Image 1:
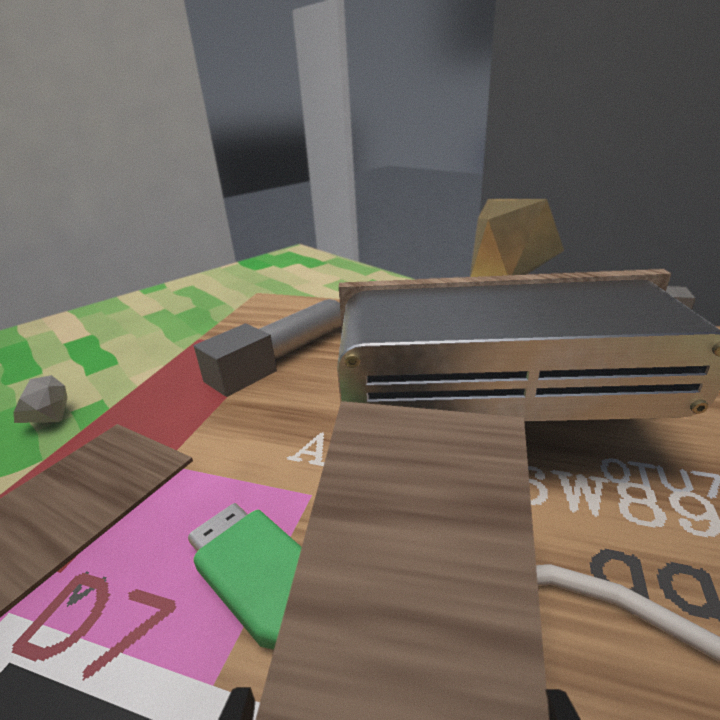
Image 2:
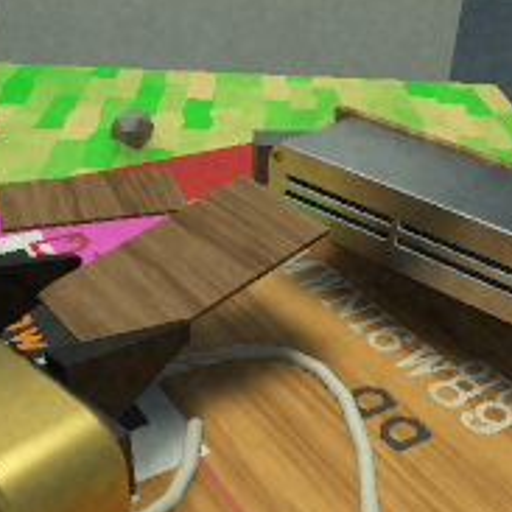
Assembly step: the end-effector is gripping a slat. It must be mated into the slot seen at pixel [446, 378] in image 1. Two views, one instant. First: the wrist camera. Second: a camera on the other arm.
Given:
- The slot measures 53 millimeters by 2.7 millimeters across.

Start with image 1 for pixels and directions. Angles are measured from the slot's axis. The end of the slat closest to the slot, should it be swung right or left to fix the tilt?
It should be swung left.

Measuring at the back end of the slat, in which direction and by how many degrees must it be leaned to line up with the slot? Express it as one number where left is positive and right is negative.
-12°

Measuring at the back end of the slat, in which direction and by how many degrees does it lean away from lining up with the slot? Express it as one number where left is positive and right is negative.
+12°

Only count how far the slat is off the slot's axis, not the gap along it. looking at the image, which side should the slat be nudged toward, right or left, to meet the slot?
right

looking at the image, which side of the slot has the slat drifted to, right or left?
left

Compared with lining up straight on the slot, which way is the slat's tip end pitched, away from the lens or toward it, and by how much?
Toward the lens, 13°

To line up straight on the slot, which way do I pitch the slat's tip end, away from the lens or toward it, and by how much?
Away from the lens, 13°

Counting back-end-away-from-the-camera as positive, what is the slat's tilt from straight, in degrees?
13 degrees

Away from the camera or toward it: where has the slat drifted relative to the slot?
Toward it
